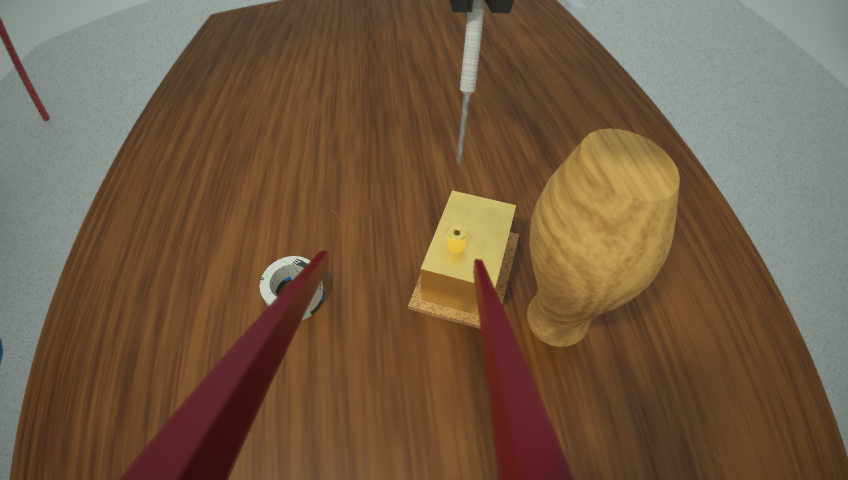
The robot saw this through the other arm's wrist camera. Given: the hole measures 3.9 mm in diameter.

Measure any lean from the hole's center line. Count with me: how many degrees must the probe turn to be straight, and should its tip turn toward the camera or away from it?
20.0 degrees, away from the camera.
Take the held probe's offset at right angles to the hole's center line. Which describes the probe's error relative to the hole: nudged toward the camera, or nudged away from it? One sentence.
It's nudged away from the camera.
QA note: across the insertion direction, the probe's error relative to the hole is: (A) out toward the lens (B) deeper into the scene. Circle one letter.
B
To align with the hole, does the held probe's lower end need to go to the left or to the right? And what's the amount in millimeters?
right, 2 mm
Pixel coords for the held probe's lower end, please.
(458, 168)
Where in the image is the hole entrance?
(457, 232)
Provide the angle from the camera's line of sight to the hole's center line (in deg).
39.7°
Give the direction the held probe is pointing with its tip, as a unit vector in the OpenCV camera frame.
[-0.08, 0.85, 0.53]
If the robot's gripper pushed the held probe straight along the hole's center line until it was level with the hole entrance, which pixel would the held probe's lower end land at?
(454, 219)
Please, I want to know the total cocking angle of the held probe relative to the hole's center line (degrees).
20.1°
